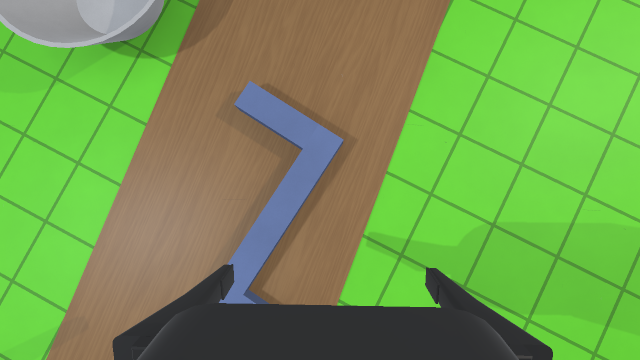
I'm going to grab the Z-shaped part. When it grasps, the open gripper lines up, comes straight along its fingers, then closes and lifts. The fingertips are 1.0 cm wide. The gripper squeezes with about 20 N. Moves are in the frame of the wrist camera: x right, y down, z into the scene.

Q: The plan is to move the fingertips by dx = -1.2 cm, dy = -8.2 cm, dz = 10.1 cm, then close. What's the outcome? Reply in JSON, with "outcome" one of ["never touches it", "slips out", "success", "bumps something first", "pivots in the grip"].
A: {"outcome": "success"}
